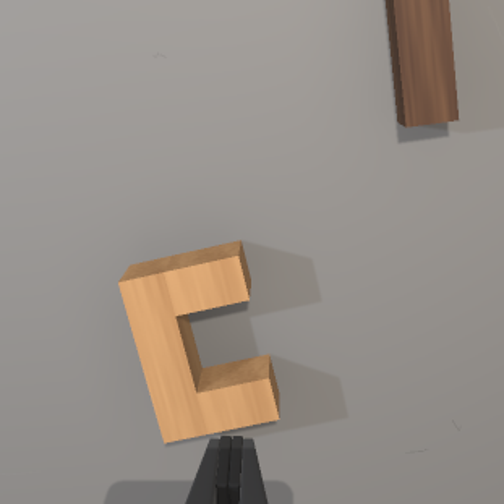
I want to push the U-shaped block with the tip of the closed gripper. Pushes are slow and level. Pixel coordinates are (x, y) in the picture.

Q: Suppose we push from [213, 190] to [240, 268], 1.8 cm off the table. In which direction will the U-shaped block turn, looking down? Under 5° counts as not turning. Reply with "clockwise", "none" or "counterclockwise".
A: clockwise
